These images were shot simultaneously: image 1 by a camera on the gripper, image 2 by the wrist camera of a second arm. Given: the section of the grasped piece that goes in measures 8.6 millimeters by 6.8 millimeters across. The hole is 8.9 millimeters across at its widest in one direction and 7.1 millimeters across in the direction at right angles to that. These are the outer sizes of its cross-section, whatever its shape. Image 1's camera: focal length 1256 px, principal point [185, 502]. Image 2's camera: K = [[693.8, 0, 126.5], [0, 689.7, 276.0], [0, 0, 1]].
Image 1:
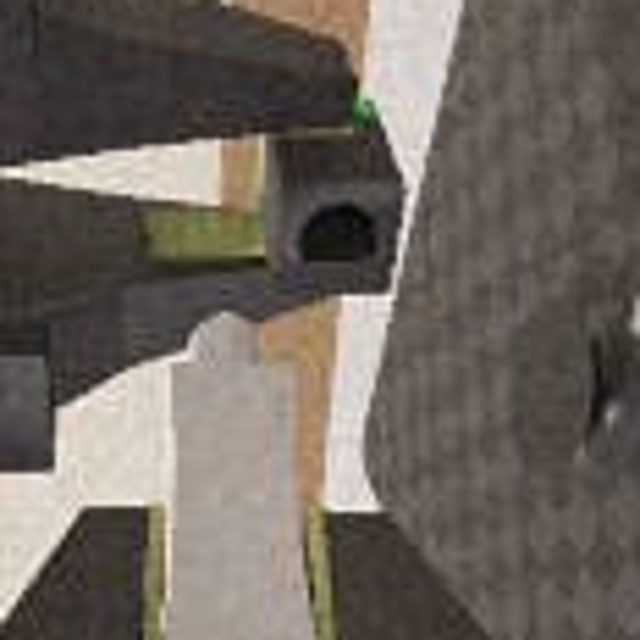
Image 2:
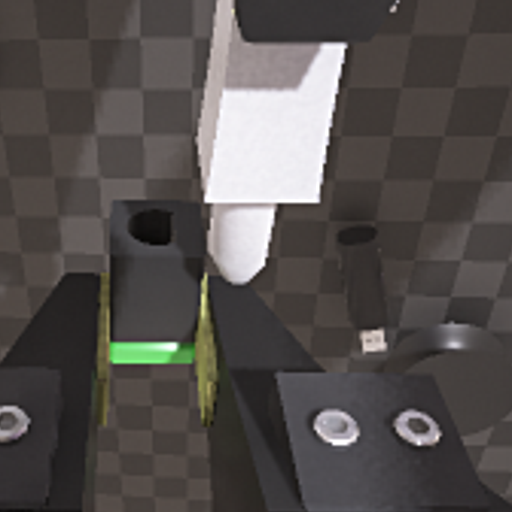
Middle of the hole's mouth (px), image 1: [338, 239]
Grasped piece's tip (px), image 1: [226, 326]
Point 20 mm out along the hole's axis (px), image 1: [365, 339]
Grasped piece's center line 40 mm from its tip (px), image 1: [233, 562]
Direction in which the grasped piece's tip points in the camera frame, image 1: [0.01, -0.64, 0.77]
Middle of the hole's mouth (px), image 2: [156, 226]
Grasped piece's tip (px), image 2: [237, 273]
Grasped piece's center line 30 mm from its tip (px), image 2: [270, 66]
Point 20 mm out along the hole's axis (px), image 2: [163, 103]
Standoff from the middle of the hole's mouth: 1.4 mm
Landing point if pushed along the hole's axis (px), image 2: [235, 281]
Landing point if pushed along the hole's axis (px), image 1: [225, 320]
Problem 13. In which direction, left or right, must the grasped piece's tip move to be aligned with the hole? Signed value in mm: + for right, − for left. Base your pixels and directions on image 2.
-11.9
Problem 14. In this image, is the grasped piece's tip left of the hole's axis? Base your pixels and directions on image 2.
No
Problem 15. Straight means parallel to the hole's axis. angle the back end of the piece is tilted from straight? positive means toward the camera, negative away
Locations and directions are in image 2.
+3.0°
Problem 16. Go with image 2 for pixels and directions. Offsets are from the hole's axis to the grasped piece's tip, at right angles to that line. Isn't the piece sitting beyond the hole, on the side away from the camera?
No
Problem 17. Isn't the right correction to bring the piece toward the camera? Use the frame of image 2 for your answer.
No
